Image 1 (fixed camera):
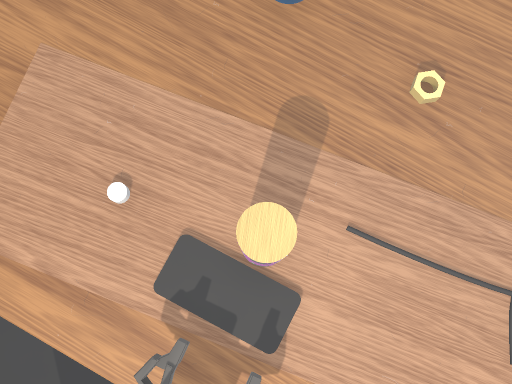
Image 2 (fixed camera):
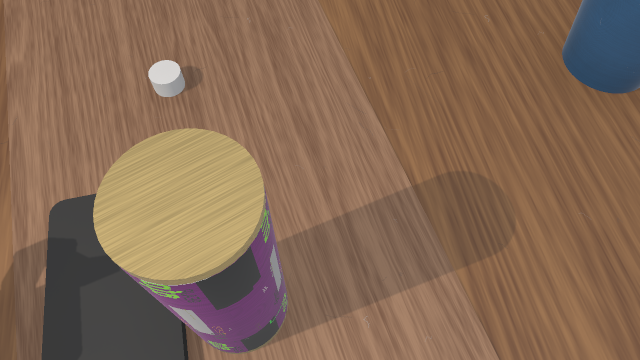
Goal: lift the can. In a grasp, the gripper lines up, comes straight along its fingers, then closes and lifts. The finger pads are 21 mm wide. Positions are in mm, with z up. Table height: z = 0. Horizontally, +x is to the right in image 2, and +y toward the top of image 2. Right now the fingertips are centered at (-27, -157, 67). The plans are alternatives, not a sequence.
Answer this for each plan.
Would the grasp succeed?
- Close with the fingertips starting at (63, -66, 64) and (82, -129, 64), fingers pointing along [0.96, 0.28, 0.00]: No
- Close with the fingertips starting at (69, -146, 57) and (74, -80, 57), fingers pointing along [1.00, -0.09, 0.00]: No
